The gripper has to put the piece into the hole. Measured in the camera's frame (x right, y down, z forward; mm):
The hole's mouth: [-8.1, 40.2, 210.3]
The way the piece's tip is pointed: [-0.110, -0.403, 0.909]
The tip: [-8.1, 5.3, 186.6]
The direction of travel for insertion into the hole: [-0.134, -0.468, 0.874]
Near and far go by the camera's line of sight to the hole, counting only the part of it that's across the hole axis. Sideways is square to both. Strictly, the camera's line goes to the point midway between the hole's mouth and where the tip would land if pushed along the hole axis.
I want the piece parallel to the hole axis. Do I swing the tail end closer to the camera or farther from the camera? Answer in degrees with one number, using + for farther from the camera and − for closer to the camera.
4
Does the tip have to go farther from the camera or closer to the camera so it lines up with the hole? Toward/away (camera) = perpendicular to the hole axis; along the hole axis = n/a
farther
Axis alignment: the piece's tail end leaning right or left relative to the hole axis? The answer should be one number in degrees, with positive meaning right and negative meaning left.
-1
